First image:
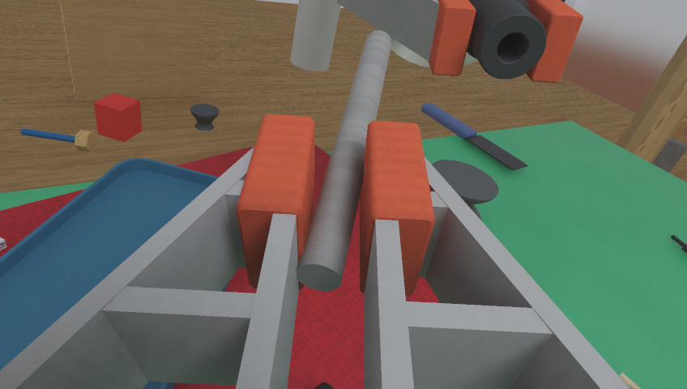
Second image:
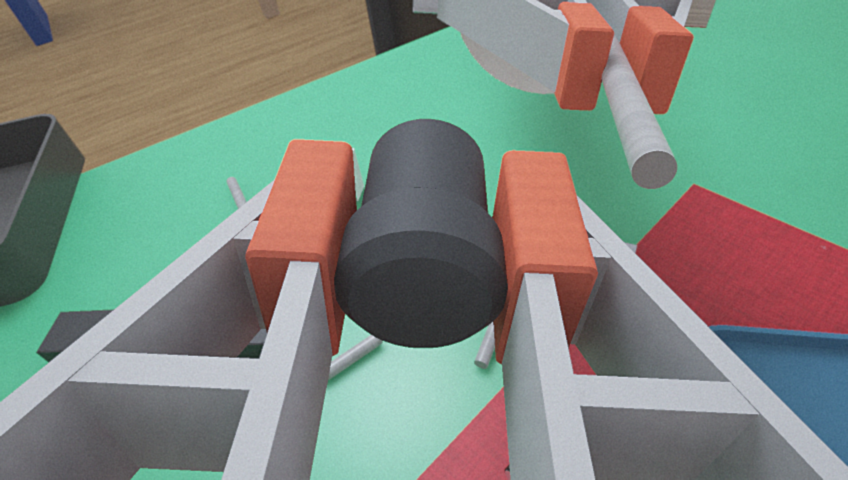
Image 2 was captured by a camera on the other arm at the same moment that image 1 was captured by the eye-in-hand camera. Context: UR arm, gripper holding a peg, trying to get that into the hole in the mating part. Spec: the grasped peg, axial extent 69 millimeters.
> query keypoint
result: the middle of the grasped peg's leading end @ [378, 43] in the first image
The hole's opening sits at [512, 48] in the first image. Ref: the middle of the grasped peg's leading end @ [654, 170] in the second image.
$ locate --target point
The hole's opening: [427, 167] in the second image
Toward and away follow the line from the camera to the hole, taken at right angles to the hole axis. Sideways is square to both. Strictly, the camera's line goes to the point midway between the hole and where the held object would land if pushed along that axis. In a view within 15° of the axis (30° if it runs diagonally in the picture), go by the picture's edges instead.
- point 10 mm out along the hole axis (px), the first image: [524, 63]
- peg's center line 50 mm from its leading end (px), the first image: [343, 181]
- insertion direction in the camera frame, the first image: [0.02, -0.62, 0.79]
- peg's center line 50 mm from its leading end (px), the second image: [614, 69]
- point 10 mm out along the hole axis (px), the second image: [428, 130]
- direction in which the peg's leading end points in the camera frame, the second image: [-0.17, 0.57, -0.81]
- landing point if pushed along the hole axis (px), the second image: [658, 179]
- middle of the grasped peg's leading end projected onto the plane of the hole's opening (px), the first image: [378, 39]
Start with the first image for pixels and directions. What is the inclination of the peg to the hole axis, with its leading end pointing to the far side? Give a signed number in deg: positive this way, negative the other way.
-2
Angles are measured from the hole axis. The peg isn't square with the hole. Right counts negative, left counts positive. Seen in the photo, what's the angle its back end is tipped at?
12°
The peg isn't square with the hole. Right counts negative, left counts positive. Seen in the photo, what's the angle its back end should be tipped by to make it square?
-12°
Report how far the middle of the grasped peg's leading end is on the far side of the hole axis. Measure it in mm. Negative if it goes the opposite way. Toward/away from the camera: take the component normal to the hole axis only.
-19.9
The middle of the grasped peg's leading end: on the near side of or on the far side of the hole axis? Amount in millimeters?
near side, 19.9 mm
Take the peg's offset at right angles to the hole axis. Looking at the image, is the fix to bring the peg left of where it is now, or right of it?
The fix is to bring it right.
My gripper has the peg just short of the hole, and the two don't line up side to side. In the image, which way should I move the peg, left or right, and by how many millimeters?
Right, 28.0 mm
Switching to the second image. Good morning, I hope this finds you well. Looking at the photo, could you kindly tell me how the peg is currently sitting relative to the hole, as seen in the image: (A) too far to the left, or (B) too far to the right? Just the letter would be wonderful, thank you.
B
